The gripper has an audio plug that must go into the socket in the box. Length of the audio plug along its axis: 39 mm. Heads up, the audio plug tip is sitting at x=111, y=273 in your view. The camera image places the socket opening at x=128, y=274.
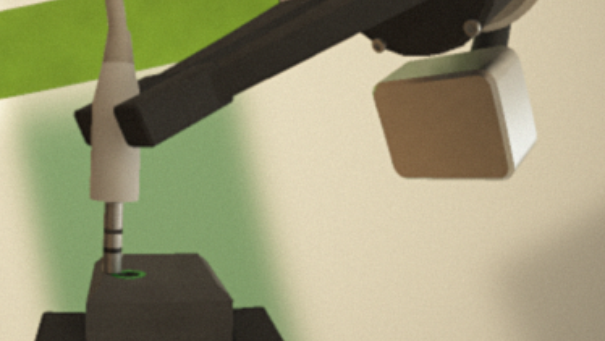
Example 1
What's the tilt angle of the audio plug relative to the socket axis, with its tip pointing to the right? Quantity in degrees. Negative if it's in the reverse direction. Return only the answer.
-2

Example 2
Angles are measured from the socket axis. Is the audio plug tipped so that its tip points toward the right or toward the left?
Its tip points toward the left.

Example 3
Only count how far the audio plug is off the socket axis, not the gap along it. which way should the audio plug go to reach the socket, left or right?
right

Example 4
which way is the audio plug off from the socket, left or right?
left
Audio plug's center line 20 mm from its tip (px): x=115, y=166
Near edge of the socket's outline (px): x=128, y=277

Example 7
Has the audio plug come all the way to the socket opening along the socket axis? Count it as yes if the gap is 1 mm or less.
Yes
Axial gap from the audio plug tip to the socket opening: 0.2 mm
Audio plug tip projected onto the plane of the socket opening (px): x=111, y=274
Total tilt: 2 degrees
